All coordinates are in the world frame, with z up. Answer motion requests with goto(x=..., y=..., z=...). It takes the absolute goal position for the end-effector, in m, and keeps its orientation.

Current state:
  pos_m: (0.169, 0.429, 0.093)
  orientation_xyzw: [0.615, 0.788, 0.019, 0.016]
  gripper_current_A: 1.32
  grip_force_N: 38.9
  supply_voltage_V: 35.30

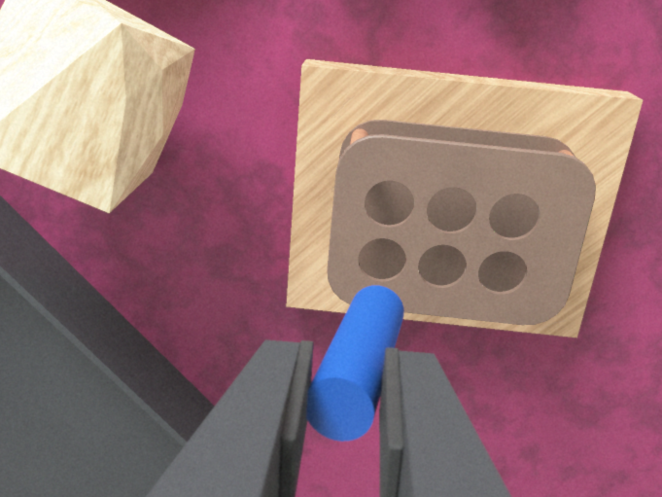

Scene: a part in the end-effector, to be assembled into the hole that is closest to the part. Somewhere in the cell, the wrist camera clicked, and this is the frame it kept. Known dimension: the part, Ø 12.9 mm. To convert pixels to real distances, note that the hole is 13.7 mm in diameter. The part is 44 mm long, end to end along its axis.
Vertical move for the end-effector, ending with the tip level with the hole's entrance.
goto(x=0.169, y=0.429, z=0.063)
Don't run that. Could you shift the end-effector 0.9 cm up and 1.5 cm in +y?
goto(x=0.169, y=0.444, z=0.102)
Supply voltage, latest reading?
35.30 V
